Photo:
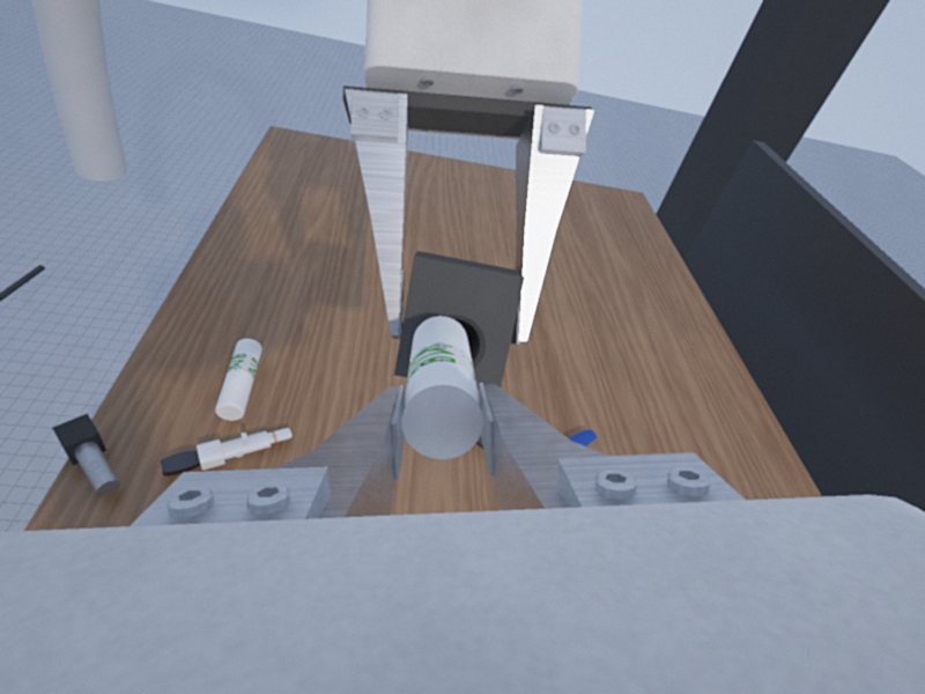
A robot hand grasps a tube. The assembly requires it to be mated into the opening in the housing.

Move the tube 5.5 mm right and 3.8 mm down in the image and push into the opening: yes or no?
No. Swing the tube's back end 3° up in the image, pivoting on its tip. Then make that move, and slide it straight in.
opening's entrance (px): [454, 345]
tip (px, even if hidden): [440, 341]
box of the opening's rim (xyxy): [428, 320, 480, 371]
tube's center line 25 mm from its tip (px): [440, 363]
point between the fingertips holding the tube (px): [442, 407]
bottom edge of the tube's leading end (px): [440, 364]
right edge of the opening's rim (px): [480, 345]
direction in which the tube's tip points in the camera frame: [-0.05, -0.29, 0.96]
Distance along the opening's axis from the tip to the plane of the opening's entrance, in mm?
Unclear from nearly end-on: roughly 0 to 18 mm. A side view would help.
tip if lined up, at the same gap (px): [455, 351]
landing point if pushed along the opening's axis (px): [440, 336]
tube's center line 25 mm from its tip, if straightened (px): [440, 359]
